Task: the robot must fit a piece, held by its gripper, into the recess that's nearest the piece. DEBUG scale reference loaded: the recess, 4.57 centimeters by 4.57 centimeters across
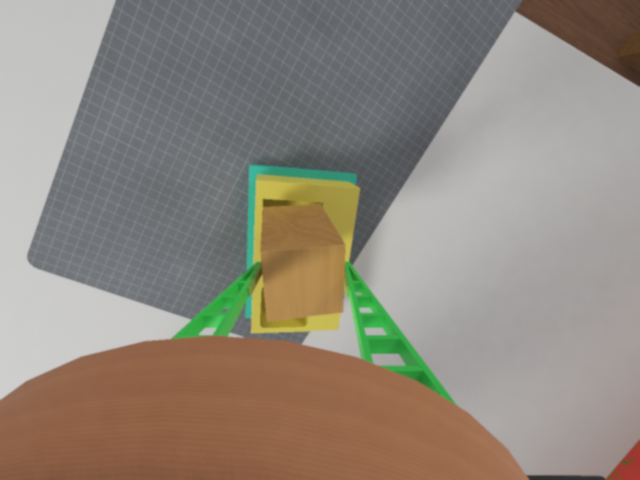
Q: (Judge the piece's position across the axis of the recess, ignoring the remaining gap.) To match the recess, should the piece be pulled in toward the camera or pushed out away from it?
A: Pushed out
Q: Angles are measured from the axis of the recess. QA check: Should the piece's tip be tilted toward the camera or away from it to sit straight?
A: The tip should be tilted 3° away from the camera.
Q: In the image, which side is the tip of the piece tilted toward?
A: Right
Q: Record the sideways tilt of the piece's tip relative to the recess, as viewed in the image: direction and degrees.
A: Right, 2°
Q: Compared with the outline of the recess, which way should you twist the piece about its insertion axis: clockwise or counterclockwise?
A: Twist it clockwise.
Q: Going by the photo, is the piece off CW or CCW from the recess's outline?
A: It's off 7° CCW.
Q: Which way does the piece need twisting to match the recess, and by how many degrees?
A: Clockwise, 7°
